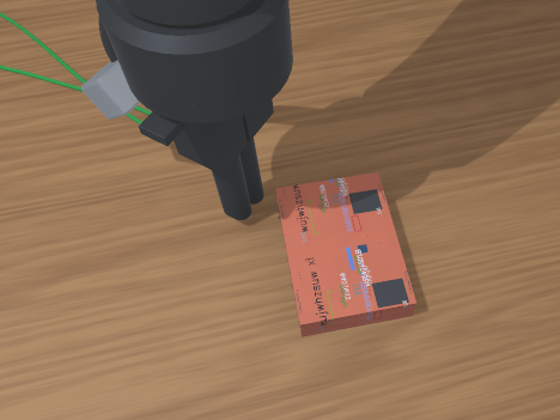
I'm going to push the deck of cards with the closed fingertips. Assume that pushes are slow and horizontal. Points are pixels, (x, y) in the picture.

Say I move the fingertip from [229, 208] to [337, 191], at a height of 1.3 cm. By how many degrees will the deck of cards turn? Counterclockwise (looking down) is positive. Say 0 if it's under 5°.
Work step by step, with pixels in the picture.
In the picture, it goes mostly right.
The center of mass is at [341, 250].
The push's line passes above the center of mass.
Pushing right, above the center of mass, turns it clockwise.
Answer: -39
